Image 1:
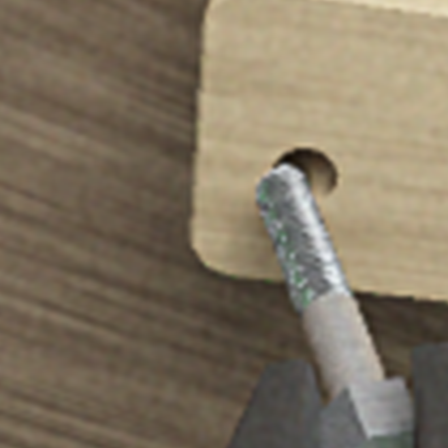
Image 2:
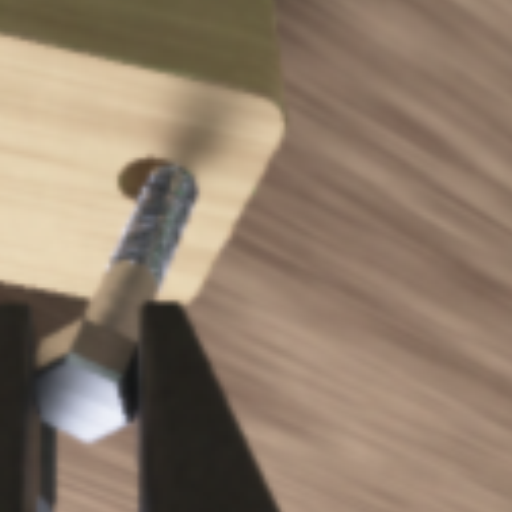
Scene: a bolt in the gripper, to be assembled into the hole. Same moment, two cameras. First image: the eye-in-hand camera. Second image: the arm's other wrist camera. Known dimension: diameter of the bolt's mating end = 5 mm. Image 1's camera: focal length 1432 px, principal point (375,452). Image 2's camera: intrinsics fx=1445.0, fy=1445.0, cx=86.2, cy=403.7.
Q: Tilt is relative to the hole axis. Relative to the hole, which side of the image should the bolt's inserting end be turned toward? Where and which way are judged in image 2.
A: Left

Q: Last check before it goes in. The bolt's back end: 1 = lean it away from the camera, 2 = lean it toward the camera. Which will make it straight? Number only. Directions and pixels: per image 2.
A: 1

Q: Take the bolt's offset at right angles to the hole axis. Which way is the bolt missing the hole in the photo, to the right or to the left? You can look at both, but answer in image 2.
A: It's missing it to the right.

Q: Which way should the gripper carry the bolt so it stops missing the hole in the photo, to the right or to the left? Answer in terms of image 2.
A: It should carry it to the left.

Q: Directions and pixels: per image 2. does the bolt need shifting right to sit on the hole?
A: no
